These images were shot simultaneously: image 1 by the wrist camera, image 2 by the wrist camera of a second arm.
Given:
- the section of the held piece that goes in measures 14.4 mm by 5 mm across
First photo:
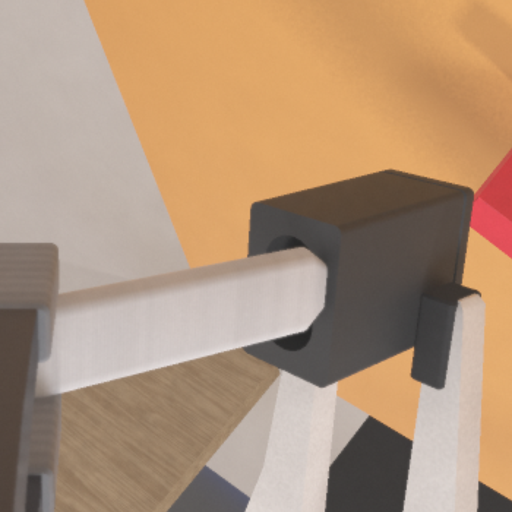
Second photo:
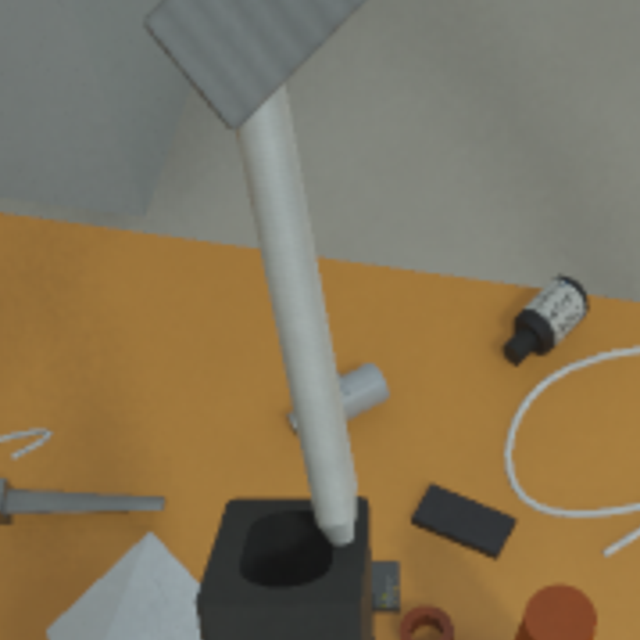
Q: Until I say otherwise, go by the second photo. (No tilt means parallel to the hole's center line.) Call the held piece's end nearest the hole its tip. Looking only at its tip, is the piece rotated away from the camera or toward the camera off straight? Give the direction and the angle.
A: Toward the camera, 2°
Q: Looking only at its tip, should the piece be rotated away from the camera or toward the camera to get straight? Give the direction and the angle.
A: Away from the camera, 2°
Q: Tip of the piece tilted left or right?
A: Right
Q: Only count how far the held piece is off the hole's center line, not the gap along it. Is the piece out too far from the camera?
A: Yes
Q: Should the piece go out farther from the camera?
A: No
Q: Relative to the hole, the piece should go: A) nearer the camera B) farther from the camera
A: A
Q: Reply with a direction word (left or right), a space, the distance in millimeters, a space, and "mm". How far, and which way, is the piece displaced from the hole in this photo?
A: right 7 mm
